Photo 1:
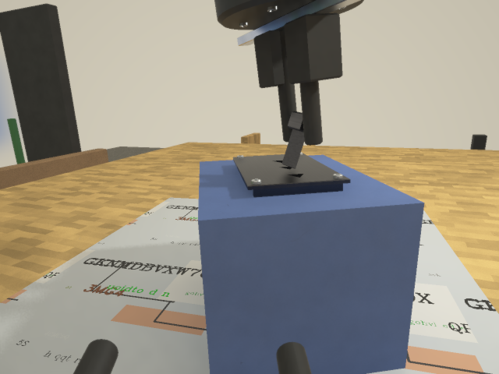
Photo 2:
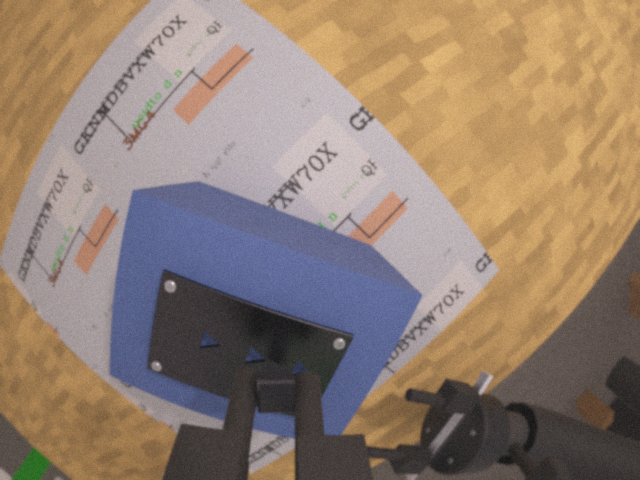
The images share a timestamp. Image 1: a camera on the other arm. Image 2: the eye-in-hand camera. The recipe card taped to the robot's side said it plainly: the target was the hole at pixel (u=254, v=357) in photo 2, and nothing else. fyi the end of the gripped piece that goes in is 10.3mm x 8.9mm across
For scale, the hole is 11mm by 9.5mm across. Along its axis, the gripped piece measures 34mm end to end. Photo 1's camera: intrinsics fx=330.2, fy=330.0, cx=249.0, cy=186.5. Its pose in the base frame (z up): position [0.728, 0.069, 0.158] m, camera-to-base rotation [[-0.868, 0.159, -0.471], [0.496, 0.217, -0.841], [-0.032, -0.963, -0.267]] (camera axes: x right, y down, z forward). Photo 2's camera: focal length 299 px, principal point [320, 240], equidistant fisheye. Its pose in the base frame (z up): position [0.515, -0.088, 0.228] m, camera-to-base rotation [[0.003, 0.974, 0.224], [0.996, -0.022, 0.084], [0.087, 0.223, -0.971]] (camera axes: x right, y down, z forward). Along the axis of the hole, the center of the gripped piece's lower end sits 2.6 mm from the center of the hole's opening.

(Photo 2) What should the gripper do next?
Swing the gripped piece's tail end 3° left and 18° farther from the camera, pivoting on its tip. Twist it 18° clockwise, as seen from its tail end. Move the gripped piece 9.4 mm left and 2.4 mm closer to the camera. Then push it straight in.
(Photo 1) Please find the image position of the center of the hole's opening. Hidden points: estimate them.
[287, 167]
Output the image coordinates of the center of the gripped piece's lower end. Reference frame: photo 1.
[290, 166]
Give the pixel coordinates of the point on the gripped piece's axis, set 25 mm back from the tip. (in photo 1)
[302, 129]
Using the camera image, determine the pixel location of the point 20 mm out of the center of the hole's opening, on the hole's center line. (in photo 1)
[287, 137]
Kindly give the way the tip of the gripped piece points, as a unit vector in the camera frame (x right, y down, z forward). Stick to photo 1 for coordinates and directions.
[-0.28, 0.94, 0.20]
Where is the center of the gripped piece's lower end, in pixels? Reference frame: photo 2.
[273, 367]
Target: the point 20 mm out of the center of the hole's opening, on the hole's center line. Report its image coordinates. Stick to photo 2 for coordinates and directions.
[249, 384]
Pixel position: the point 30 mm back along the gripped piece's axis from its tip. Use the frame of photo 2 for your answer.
[275, 393]
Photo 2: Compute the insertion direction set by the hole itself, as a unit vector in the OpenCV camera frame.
[-0.09, -0.22, 0.97]
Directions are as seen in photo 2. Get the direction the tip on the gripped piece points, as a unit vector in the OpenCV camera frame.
[-0.18, 0.08, 0.98]
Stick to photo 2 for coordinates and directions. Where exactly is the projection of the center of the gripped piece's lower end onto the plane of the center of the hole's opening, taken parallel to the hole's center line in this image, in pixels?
[273, 364]
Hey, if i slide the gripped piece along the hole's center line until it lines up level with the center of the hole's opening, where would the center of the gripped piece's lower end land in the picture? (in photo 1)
[290, 170]
